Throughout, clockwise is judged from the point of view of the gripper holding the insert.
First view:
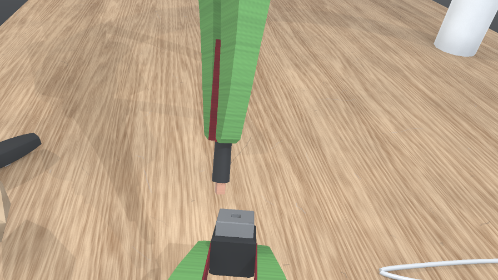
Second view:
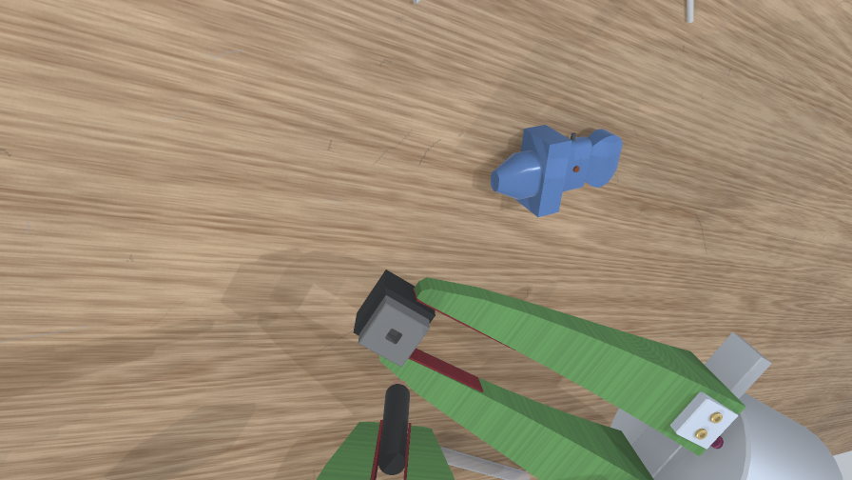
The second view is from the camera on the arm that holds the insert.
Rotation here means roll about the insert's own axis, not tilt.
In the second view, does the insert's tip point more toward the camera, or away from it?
Away
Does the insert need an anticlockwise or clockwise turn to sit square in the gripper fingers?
Anticlockwise
